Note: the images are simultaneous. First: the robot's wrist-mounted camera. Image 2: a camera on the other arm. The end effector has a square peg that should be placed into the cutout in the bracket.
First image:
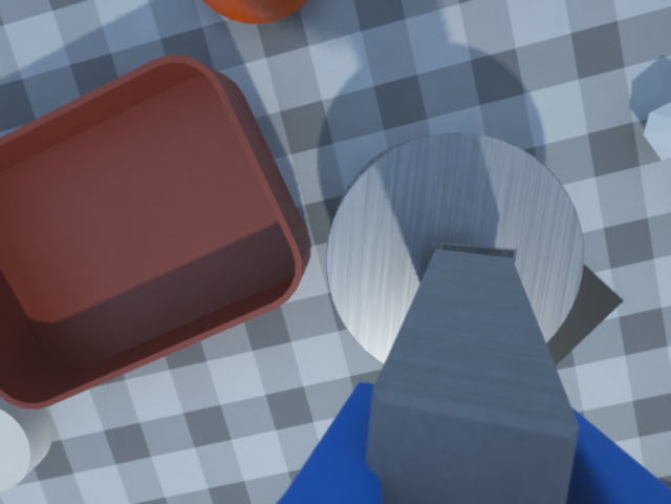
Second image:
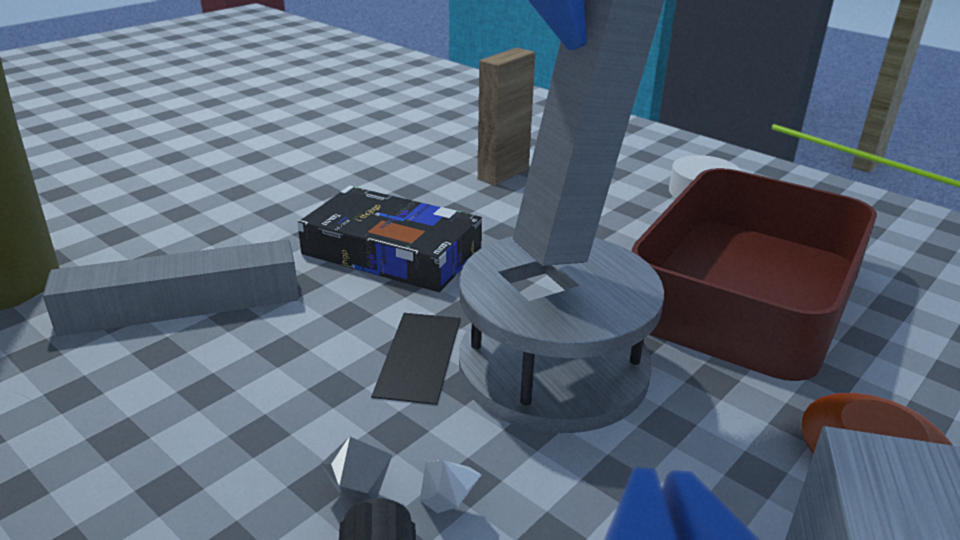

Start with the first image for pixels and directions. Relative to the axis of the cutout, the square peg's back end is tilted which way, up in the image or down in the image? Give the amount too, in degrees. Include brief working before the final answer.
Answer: Tip at [468, 289]
50 mm back along its center line: [466, 335]
If it were straight, that would be at [510, 342]
The difference has a component of 5.2 px up in the image
At about 4.01 px/mm, that's 5.2 / 4.01 = 1.3 mm
Its back end leans asin(1.3 / 50) = 1° that way, so its tip points down in the image
Final answer: up, 1°
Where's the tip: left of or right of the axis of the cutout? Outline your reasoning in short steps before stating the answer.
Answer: Tip at [468, 289], cutout at [474, 282]
Gap along the axis ≈ 12.4 mm
Pushed straight in, it lands at [461, 279]
Its miss has a component of 12.5 px left
Scale that way ≈ 2.89 px/mm
Offset = 12.5 / 2.89 = 4.3 mm
Final answer: left
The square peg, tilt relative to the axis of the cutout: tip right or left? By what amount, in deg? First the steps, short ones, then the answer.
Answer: Tip at [468, 289]
50 mm back along its center line: [466, 335]
If it were straight, that would be at [510, 342]
The difference has a component of 42.7 px left
At about 4.25 px/mm, that's 42.7 / 4.25 = 10.0 mm
Its back end leans asin(10.0 / 50) = 12° that way, so its tip points right
Final answer: right, 12°
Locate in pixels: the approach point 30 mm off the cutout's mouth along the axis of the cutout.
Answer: [494, 307]
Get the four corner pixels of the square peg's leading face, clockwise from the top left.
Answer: [438, 252], [508, 260], [498, 326], [431, 316]
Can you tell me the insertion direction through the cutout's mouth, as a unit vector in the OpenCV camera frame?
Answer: [0.05, -0.19, 0.98]
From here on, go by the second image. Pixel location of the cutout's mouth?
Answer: [538, 278]
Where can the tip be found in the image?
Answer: [549, 252]
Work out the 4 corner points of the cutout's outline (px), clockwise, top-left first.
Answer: [499, 272], [546, 259], [577, 285], [529, 299]
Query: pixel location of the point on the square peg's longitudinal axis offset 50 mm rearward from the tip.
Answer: [578, 143]
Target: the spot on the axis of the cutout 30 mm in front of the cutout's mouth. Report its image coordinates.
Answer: [542, 218]
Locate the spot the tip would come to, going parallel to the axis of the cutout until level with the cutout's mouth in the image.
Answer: [547, 276]
